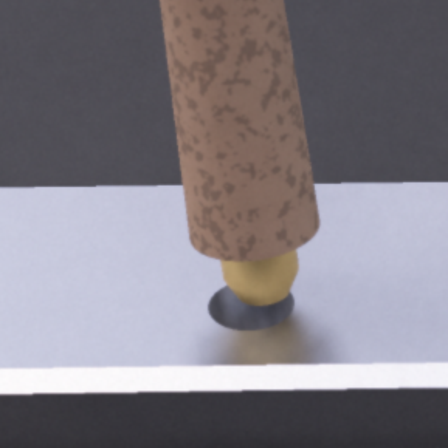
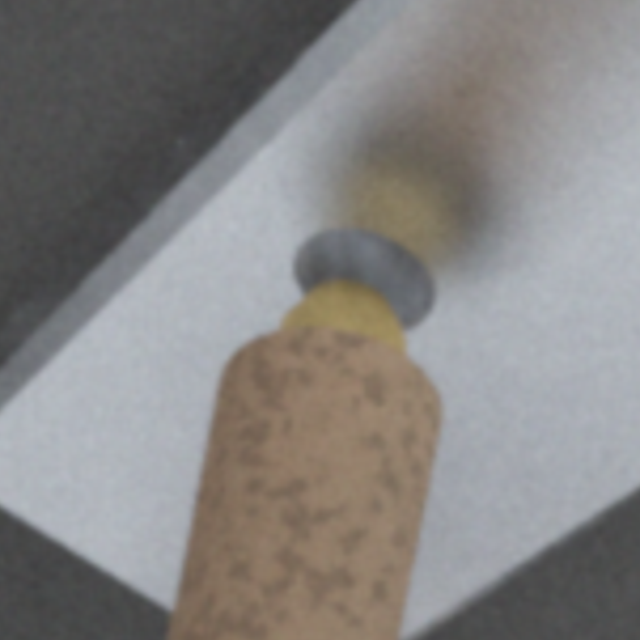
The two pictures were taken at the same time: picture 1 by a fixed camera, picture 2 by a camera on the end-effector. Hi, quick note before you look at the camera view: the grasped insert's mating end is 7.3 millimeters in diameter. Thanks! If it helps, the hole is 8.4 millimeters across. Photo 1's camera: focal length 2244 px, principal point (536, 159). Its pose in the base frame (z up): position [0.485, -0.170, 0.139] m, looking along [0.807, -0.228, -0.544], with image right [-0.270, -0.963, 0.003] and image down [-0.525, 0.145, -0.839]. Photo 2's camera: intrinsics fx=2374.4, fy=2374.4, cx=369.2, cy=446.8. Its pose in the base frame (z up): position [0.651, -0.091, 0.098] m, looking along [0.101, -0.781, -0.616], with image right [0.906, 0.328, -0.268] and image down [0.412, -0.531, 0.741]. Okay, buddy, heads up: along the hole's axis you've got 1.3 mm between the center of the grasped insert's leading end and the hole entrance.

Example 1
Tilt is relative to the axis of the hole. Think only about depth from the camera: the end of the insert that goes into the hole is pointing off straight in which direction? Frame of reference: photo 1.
Toward the camera

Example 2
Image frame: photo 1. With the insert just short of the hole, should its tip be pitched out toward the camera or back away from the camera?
Back away from the camera

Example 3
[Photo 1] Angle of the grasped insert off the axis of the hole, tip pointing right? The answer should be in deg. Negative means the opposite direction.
+3

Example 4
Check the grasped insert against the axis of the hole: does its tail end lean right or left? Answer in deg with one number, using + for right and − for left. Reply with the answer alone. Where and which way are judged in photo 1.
-3
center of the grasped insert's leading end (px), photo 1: (264, 292)
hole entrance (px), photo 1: (251, 304)
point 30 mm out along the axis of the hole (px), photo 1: (228, 36)
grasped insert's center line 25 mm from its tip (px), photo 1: (230, 57)
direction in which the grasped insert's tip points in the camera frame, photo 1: [0.07, 0.89, 0.45]
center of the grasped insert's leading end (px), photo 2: (348, 311)
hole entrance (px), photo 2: (363, 282)
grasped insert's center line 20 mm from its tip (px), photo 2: (291, 596)
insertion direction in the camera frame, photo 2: [0.27, -0.74, 0.62]
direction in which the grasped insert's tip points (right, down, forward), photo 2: [0.14, -0.76, 0.63]
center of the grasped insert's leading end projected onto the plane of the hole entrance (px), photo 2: (354, 295)
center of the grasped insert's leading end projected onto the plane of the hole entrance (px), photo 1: (264, 303)
